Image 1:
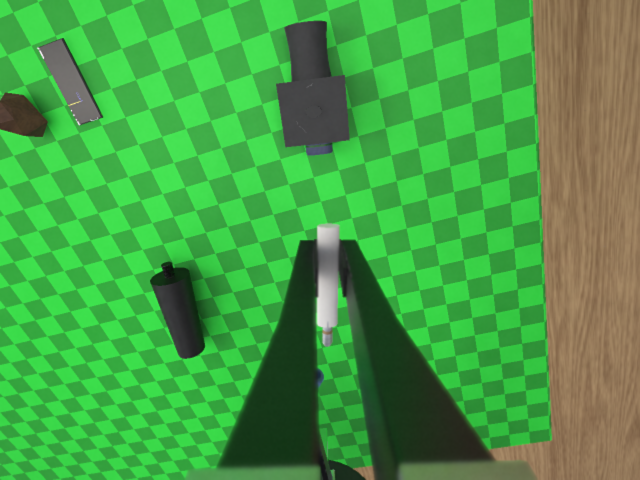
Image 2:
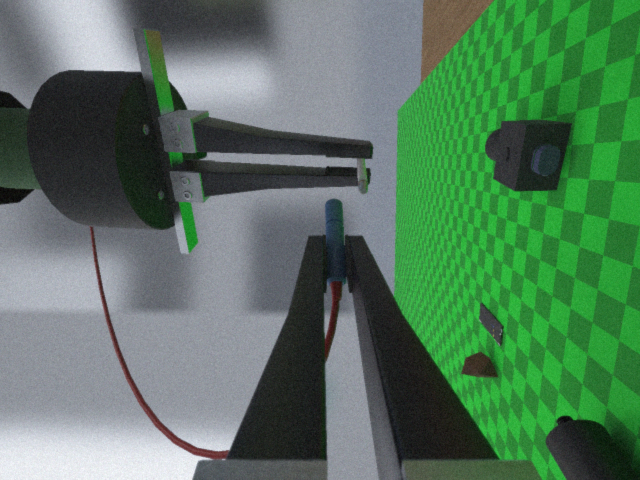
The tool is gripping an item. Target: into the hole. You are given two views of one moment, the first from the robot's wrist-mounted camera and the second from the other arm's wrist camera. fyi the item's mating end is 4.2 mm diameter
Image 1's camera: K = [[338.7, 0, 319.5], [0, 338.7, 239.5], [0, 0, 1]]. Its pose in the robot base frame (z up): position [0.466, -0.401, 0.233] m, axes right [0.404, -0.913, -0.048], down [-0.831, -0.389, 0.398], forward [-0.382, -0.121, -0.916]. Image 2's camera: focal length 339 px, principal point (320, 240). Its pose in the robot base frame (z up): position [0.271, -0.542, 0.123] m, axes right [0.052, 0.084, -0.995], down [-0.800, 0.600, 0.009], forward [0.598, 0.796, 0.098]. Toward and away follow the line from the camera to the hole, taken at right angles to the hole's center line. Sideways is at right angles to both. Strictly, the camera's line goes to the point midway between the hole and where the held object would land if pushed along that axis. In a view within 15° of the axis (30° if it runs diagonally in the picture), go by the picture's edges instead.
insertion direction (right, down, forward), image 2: [0.00, 0.80, -0.60]
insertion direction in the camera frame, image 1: [-0.40, 0.81, 0.43]
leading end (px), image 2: (363, 191)
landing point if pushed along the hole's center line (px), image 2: (364, 198)
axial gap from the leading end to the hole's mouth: 4.5 mm
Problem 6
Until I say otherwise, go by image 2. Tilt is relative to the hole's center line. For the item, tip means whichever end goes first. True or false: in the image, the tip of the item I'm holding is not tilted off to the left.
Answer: False
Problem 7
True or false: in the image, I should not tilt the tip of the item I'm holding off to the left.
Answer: True
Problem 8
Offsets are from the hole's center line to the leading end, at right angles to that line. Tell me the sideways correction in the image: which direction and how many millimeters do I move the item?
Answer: Left, 13.0 mm
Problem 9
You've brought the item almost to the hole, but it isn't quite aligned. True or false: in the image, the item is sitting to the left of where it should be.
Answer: False
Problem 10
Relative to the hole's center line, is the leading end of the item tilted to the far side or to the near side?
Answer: near side
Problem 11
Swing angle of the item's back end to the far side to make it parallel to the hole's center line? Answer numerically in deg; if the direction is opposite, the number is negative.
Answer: -24
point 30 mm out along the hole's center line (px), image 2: (332, 158)
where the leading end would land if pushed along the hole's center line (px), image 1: (322, 351)
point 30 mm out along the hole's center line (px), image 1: (349, 320)
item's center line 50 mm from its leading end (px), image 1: (328, 235)
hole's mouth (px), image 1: (316, 373)
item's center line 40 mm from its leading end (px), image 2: (361, 163)
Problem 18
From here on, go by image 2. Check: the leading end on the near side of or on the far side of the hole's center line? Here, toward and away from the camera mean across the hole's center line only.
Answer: near side
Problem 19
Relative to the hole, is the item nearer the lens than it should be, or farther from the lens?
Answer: Nearer
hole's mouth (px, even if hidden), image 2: (333, 204)
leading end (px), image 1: (327, 344)
